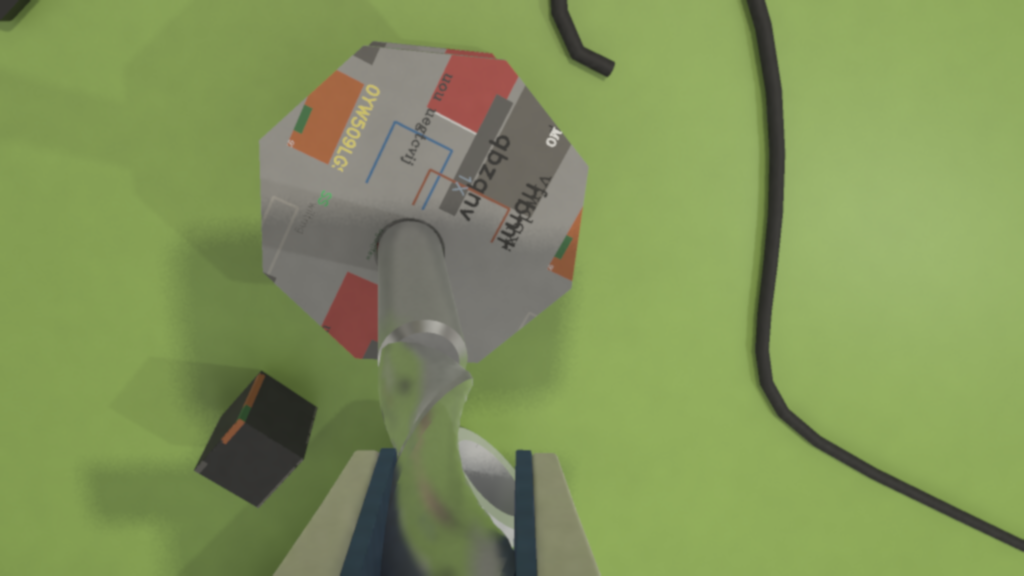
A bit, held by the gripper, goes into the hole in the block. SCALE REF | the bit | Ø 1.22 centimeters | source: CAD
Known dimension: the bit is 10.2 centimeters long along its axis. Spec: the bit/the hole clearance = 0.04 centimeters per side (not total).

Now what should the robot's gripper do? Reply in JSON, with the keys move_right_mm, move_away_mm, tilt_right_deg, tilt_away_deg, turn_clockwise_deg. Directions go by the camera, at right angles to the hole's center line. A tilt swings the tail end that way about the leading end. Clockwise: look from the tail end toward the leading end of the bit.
{"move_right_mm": 0.0, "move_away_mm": 0.8, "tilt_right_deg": -3, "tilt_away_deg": -2, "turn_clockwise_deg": 0}
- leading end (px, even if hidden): (409, 249)
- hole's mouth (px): (409, 252)
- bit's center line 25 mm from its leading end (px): (416, 301)
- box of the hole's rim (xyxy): [376, 220, 442, 282]
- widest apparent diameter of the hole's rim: 67 px
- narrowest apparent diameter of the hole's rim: 62 px
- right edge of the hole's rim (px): (442, 253)
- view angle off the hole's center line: 18.3°
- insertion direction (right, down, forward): [-0.12, -0.36, 0.92]
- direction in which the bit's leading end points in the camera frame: [-0.18, -0.39, 0.90]
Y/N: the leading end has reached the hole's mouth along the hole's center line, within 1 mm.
yes
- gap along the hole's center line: 0.5 mm
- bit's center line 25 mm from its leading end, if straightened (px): (407, 296)
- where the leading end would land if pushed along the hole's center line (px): (409, 248)
